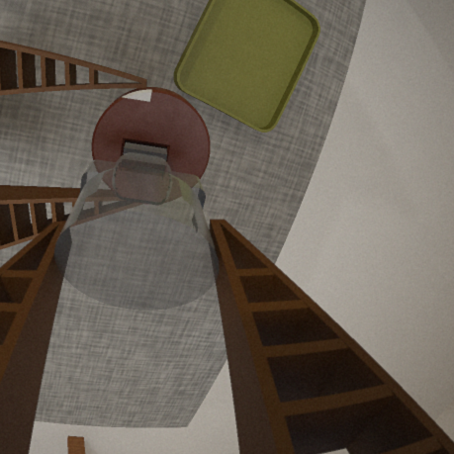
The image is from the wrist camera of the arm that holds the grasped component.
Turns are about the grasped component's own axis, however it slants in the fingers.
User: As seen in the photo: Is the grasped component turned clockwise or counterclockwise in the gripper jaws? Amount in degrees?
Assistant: 10 degrees clockwise
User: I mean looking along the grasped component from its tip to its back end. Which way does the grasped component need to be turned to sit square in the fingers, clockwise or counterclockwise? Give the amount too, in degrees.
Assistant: 10 degrees clockwise
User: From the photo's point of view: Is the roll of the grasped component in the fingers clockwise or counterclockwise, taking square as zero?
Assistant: Clockwise
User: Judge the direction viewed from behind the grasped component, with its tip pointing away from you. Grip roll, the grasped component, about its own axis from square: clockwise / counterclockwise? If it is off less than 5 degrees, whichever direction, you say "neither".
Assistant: Clockwise
